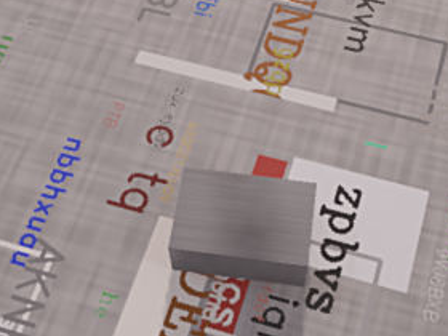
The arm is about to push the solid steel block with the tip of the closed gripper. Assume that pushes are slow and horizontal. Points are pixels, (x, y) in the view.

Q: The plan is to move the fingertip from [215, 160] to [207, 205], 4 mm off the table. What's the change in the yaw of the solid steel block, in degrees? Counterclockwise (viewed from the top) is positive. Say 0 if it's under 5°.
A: 18
